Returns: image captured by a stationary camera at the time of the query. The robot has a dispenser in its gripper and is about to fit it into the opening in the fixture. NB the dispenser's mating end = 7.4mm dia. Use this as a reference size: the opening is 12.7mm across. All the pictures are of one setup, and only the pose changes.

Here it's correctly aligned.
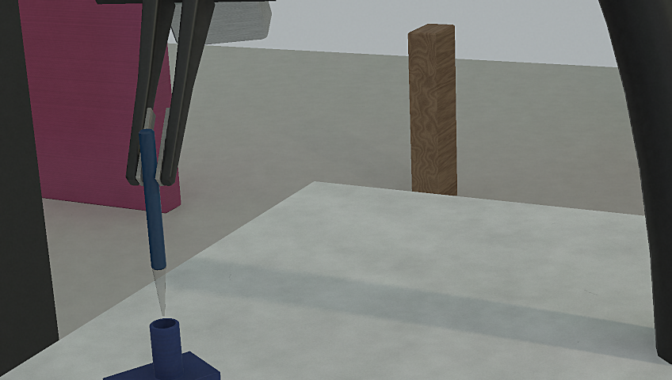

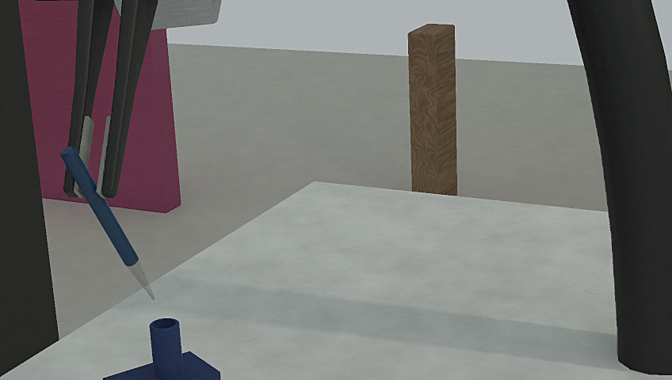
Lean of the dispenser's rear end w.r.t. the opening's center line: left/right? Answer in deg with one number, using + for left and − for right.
+20
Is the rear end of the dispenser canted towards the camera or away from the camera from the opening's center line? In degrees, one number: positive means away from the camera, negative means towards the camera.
-15
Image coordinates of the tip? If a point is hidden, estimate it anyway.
(154, 299)
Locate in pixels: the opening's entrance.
(164, 323)
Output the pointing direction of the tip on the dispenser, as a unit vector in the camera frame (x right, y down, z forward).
[0.34, 0.76, 0.55]

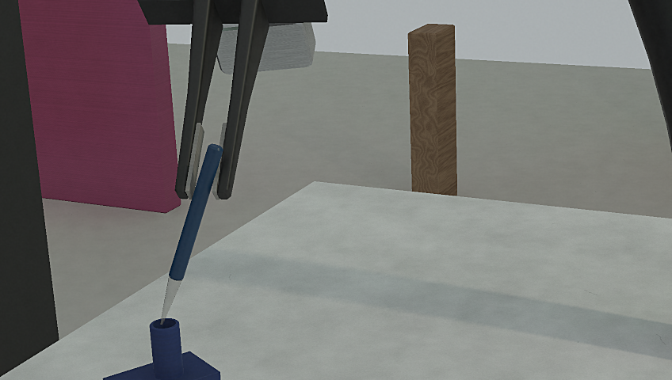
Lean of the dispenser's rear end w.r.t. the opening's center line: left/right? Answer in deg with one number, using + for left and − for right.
-21
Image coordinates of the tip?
(161, 324)
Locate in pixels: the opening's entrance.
(164, 323)
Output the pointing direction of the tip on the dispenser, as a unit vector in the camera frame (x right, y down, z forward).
[-0.31, 0.92, 0.26]

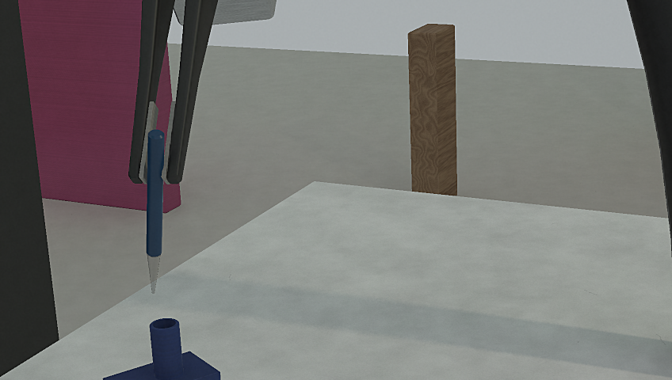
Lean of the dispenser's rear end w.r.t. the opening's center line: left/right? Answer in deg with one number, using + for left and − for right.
-5
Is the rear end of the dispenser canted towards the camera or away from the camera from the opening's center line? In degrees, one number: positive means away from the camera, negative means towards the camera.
-20
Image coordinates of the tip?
(153, 292)
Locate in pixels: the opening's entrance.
(164, 323)
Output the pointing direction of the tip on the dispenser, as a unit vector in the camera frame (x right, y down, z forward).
[-0.10, 0.80, 0.59]

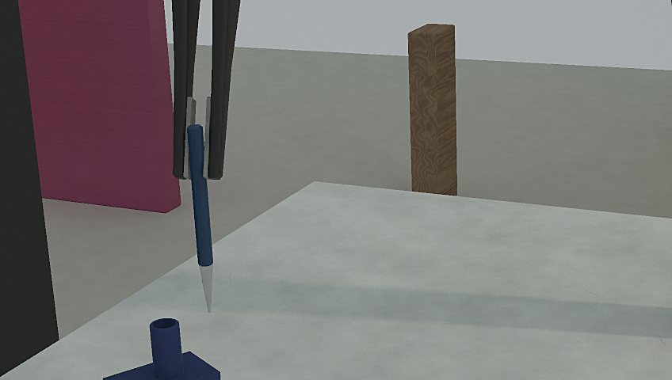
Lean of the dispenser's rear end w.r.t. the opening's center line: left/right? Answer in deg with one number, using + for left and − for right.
0
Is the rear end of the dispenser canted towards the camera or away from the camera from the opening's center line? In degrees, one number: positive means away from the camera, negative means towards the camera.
0
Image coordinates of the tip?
(209, 312)
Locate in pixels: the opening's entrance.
(164, 323)
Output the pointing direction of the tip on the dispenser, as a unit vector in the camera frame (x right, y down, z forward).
[0.04, 0.95, 0.30]

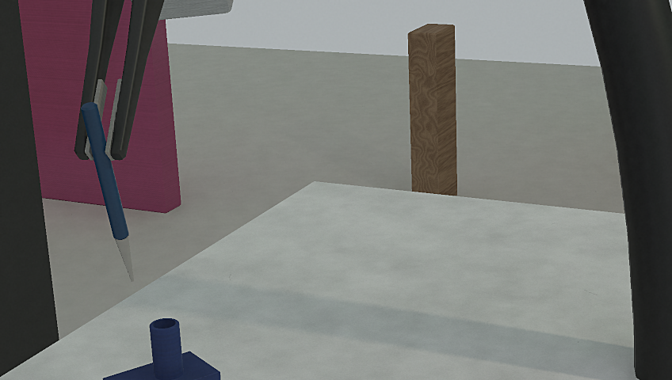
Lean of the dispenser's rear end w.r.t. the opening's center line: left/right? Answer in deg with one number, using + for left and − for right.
+7
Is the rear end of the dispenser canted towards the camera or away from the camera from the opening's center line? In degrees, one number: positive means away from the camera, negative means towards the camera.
-11
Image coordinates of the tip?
(132, 280)
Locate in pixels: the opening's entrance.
(164, 323)
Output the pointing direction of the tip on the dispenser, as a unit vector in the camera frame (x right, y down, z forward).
[0.13, 0.87, 0.48]

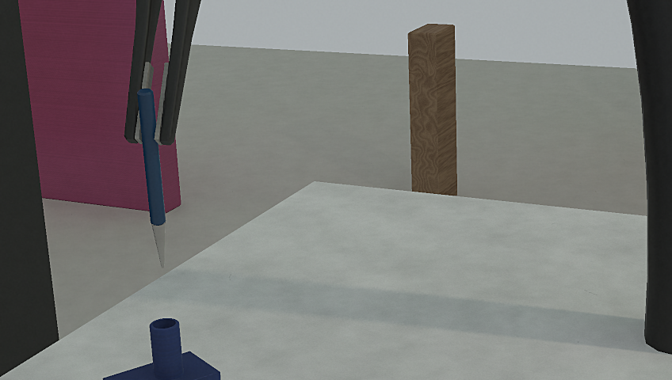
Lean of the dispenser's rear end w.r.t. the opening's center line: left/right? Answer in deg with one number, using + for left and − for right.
0
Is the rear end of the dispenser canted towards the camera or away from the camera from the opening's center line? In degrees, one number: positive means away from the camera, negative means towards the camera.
-10
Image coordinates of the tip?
(162, 267)
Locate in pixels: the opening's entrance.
(164, 323)
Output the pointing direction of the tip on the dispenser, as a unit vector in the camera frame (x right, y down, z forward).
[0.02, 0.89, 0.46]

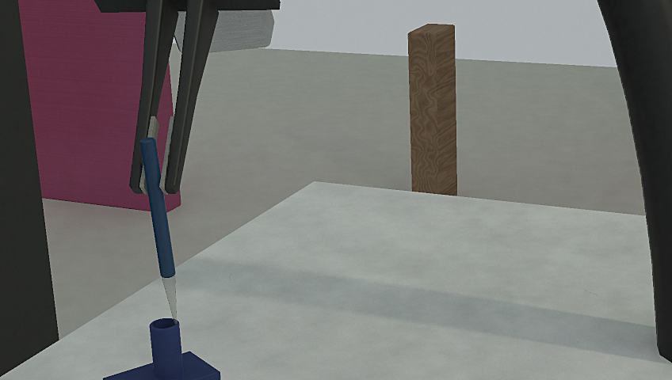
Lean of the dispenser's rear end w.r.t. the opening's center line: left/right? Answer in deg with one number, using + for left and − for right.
+3
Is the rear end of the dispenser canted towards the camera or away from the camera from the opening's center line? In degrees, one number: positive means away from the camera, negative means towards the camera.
+1
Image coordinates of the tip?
(175, 323)
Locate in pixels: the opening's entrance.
(164, 323)
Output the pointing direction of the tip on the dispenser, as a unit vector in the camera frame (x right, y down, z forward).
[0.10, 0.95, 0.29]
